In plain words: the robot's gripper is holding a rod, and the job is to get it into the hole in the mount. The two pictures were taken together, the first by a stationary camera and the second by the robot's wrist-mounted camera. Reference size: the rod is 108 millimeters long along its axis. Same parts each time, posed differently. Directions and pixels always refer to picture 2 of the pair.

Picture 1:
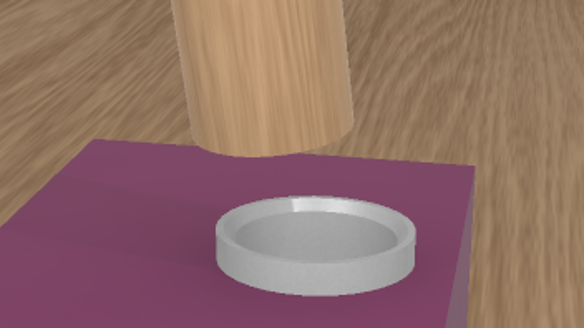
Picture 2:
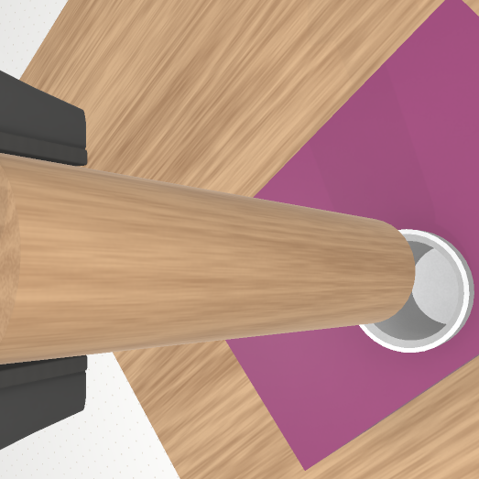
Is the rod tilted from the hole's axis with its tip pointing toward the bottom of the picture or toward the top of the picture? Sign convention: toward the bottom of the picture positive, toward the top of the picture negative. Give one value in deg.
+2
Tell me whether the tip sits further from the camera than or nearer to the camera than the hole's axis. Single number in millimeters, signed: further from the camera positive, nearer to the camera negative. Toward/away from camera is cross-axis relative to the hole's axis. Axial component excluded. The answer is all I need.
+4.2
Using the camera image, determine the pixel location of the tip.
[365, 271]
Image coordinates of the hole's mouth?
[404, 290]
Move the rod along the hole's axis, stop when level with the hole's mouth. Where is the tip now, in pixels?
[389, 270]

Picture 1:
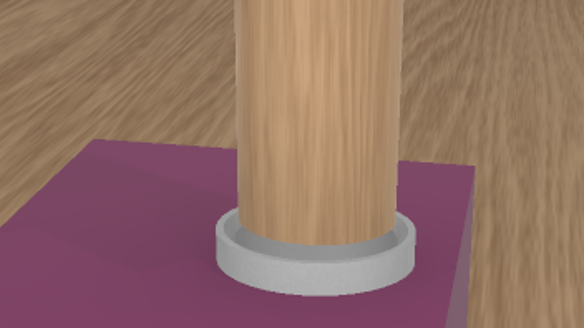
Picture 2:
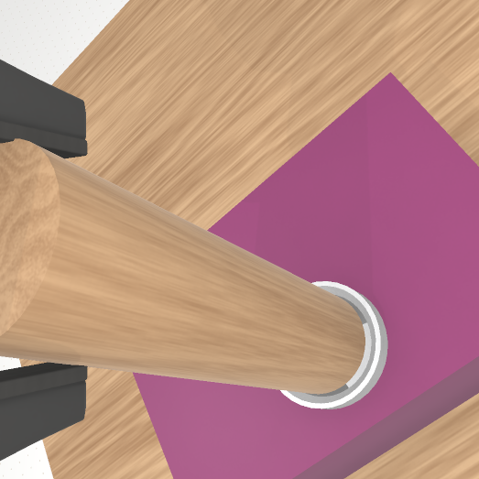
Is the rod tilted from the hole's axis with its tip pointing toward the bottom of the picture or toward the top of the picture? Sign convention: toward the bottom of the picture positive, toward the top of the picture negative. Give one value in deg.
0
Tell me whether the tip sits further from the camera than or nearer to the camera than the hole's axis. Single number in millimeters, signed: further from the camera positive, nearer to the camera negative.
-0.2
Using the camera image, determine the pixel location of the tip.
[317, 342]
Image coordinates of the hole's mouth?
[319, 343]
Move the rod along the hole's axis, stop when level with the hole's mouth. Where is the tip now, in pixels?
[319, 343]

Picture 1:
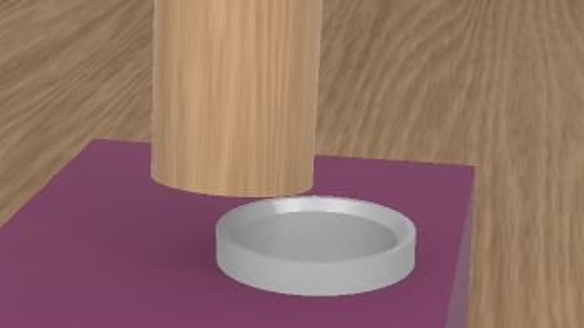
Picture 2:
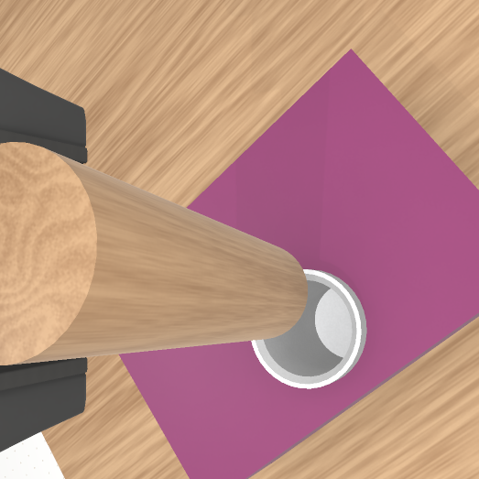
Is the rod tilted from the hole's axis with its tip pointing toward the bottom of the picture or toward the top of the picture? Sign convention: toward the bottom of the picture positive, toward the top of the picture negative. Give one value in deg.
+2
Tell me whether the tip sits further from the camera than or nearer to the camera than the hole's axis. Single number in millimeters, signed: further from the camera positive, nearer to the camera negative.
+9.2
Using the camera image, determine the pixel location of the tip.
[261, 291]
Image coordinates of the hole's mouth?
[302, 328]
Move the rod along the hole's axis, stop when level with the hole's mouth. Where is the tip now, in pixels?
[272, 291]

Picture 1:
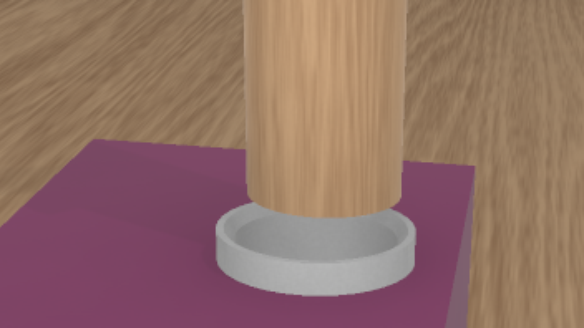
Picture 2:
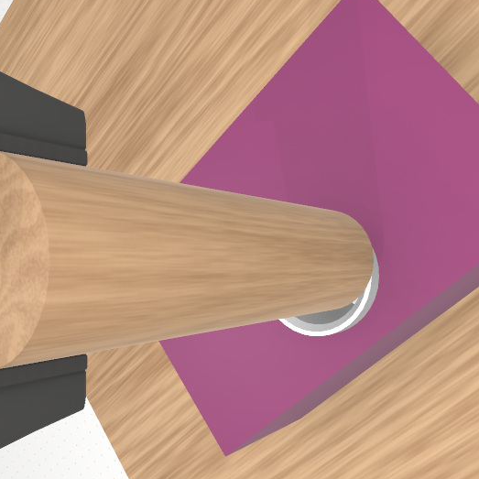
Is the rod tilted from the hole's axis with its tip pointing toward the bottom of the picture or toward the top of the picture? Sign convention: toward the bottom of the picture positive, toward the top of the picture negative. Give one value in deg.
0
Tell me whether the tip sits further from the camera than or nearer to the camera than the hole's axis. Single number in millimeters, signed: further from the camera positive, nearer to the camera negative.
-6.3
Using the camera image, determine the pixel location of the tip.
[325, 260]
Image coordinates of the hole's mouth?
[313, 275]
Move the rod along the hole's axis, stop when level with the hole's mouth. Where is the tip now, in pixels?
[332, 260]

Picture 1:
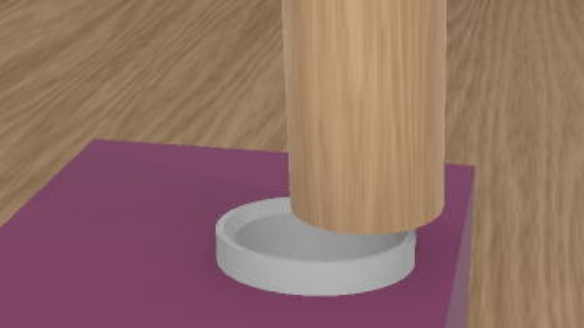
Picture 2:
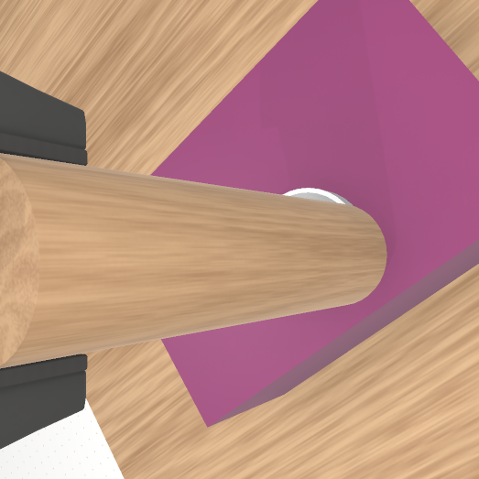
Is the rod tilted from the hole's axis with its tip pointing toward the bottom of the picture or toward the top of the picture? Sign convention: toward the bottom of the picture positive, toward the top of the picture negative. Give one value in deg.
-1
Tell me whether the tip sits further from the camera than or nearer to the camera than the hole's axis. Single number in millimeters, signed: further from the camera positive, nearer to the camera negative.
-12.0
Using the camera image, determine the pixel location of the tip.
[338, 254]
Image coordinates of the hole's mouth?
[304, 249]
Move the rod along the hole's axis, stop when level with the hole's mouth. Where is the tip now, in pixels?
[341, 254]

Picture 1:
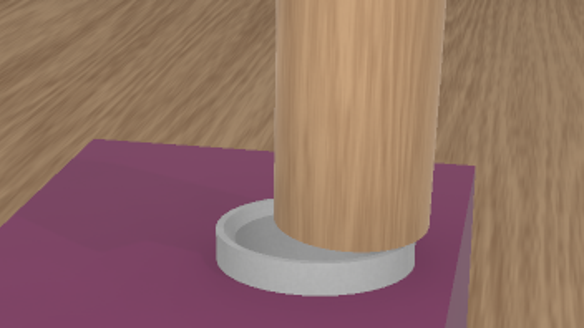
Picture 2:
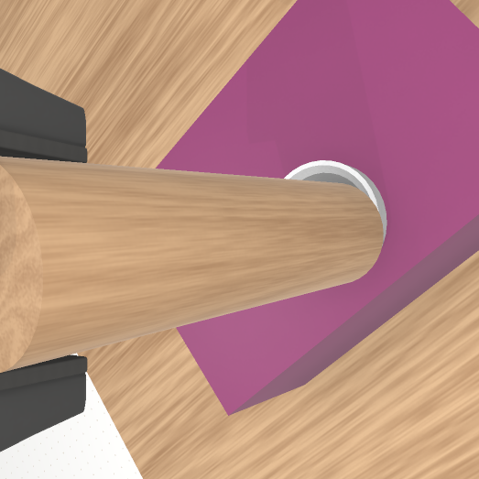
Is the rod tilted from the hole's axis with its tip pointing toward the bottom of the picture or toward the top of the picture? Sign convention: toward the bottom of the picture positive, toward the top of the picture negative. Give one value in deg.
-5
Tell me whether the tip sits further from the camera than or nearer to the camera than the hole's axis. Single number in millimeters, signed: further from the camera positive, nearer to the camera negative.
-6.2
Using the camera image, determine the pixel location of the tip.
[335, 233]
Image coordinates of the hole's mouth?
[319, 223]
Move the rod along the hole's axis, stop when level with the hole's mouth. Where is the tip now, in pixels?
[337, 234]
